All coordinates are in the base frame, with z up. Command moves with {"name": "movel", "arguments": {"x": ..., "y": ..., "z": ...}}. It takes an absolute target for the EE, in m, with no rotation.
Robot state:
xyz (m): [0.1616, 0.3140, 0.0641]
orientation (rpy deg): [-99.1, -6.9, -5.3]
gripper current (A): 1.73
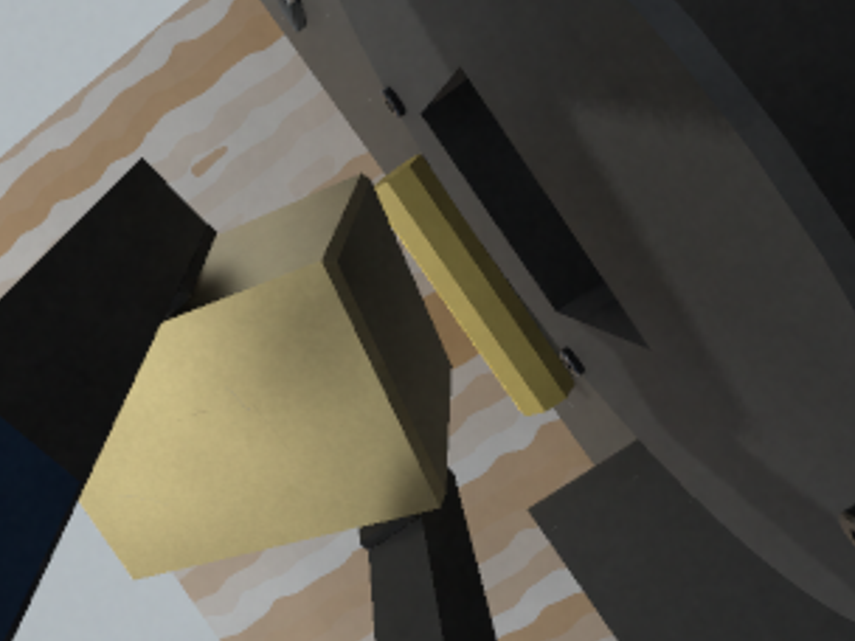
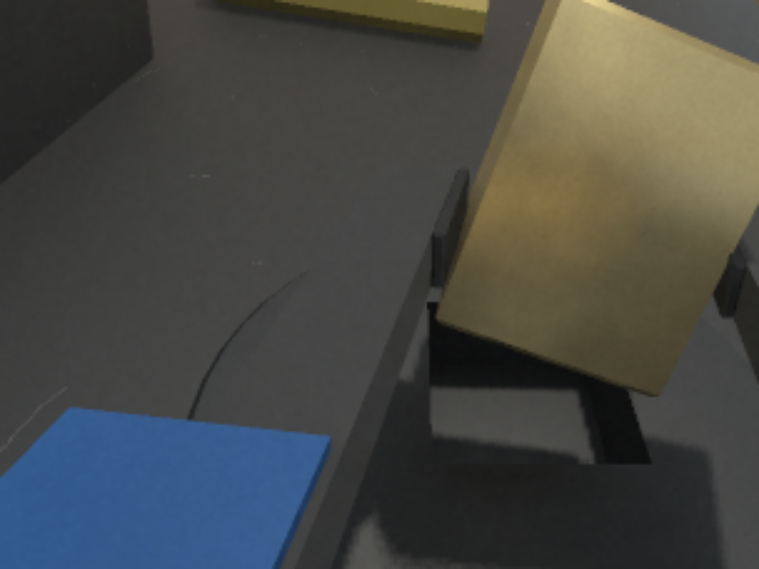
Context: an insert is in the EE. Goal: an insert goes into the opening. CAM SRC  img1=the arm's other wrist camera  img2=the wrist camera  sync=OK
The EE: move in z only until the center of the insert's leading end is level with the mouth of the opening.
{"name": "movel", "arguments": {"x": 0.1616, "y": 0.3140, "z": 0.0426}}
